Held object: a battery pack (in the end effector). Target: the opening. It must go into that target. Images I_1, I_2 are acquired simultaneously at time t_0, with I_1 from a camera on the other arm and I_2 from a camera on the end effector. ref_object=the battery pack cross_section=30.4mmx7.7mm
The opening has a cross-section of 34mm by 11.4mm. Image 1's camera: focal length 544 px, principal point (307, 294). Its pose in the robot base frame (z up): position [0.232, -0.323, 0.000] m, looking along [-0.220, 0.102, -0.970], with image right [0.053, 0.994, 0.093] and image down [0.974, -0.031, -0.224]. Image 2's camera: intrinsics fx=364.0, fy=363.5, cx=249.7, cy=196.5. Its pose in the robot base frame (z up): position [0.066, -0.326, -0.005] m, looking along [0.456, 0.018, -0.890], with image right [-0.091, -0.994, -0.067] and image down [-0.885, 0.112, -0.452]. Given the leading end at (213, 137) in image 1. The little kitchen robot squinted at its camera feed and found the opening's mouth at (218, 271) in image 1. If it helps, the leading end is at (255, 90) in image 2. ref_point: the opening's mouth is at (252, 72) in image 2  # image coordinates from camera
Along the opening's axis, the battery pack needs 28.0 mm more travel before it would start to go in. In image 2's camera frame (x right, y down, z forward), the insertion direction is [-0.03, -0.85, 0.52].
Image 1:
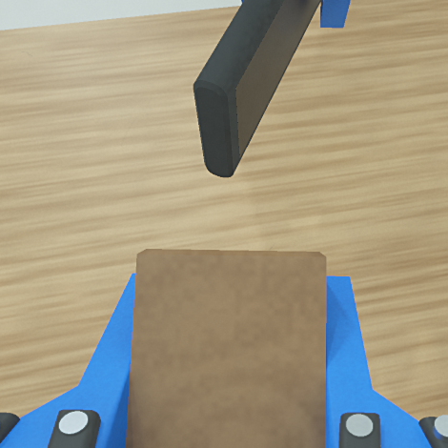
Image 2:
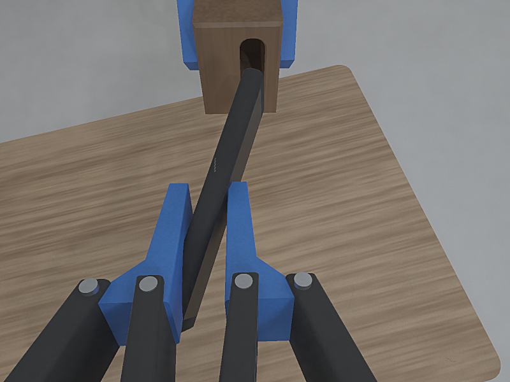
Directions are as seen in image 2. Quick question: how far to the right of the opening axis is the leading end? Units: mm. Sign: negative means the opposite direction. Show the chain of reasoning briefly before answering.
Leading end at (255, 90), opening at (252, 72)
Gap along the axis ≈ 28.0 mm
Pushed straight in, it lands at (252, 45)
Its miss has a component of 2.0 px to the right
Scale that way ≈ 2.21 px/mm
Offset = 2.0 / 2.21 = 0.9 mm
Answer: 0.9

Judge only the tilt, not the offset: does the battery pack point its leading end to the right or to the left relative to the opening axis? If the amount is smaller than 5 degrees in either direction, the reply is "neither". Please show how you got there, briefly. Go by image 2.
Leading end at (255, 90)
50 mm back along its center line: (215, 208)
If it were straight, that would be at (261, 197)
The difference has a component of 48.5 px to the left
At about 2.92 px/mm, that's 48.5 / 2.92 = 16.6 mm
Its tail end leans asin(16.6 / 50) = 19° that way, so its leading end points to the right
Answer: right

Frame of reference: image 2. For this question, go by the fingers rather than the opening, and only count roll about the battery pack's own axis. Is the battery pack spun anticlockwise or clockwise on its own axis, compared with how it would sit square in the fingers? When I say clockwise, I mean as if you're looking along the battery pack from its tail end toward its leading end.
anticlockwise

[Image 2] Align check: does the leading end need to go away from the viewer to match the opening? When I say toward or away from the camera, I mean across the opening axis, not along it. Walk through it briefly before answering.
Image 2: leading end at (255, 90), opening at (252, 72)
Image 1: leading end at (213, 137), opening at (218, 271)
Let g be the gap along the axis, d the offset away from image 2's camera, and s the offset to the right in image 2
s ≈ 0.9 mm
In image 2 it looks 6.8 mm out along the axis: 0.63 g + 0.77 d = 6.8
In image 1 it looks 30.1 mm out along the axis: 0.98 g - 0.18 d - 0.02 s = 30.1
Solving: g = 28.1 mm, d = -14.2 mm
Answer: yes

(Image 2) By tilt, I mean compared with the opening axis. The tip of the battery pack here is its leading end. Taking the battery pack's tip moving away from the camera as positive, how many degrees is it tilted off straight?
-17°

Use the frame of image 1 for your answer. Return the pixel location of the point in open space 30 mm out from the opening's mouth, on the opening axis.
(222, 154)

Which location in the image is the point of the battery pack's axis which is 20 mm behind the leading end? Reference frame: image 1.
(246, 77)

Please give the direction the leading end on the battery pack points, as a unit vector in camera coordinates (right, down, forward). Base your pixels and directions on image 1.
[-0.32, 0.85, -0.42]

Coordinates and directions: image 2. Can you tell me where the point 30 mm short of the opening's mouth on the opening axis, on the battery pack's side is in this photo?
(254, 119)

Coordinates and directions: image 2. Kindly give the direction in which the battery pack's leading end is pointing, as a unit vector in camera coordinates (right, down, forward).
[0.29, -0.93, 0.23]

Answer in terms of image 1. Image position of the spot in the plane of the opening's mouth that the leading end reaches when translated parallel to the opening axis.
(208, 258)

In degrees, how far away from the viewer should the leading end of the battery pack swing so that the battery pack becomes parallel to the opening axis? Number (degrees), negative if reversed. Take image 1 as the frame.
15

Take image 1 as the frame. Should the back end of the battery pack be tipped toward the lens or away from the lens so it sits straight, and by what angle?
Toward the lens, 15°

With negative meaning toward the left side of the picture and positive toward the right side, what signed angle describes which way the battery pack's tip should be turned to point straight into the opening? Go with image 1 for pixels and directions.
+21°

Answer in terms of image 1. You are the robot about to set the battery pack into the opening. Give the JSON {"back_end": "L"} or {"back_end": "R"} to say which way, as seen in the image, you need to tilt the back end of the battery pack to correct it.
{"back_end": "L"}

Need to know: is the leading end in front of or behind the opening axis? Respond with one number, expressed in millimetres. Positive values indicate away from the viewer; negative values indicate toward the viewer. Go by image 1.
-14.1

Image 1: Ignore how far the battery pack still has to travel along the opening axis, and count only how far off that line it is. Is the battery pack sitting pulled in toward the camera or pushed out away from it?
Pulled in toward the camera, 14.1 mm.
